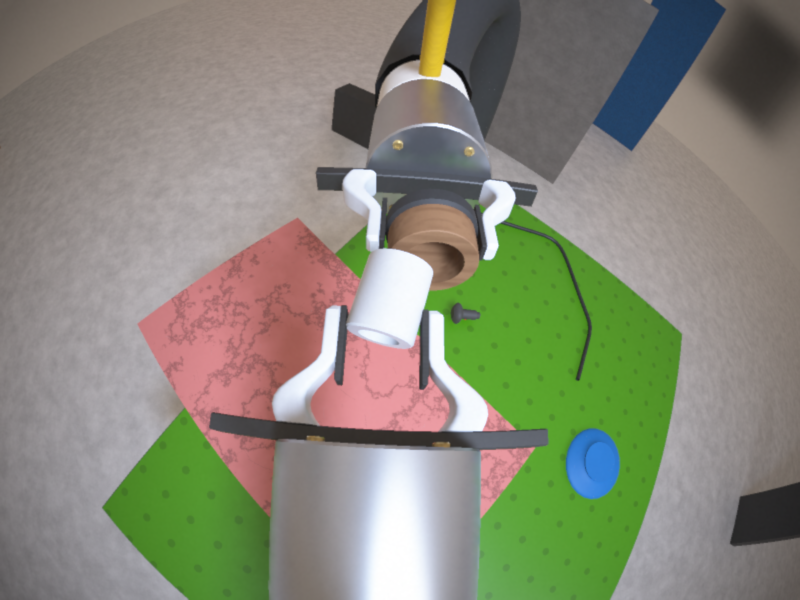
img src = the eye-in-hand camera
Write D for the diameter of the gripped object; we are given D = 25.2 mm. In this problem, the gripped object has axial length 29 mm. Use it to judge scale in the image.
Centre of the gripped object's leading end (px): (400, 265)
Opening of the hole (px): (433, 263)
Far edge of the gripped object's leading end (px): (404, 279)
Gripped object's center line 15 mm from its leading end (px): (389, 301)
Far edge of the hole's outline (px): (432, 283)
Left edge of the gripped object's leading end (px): (369, 258)
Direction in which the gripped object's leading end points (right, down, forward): [0.27, -0.91, 0.31]
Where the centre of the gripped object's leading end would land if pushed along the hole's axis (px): (401, 252)
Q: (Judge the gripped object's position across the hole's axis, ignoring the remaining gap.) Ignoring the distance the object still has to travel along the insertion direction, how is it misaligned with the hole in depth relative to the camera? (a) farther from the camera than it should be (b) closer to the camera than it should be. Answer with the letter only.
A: b
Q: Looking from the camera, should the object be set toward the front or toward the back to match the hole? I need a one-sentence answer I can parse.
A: It should be set toward the back.
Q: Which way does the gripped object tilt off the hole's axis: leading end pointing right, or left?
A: Right
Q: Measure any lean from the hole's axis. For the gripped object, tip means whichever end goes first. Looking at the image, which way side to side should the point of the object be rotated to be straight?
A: Left
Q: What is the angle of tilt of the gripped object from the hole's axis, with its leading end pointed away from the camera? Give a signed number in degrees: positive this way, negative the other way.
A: -15
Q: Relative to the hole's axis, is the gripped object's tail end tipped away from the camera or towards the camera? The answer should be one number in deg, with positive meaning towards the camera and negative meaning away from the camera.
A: -15
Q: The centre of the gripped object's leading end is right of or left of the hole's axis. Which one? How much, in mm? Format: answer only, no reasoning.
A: 13 mm left
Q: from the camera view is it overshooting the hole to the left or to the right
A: to the left
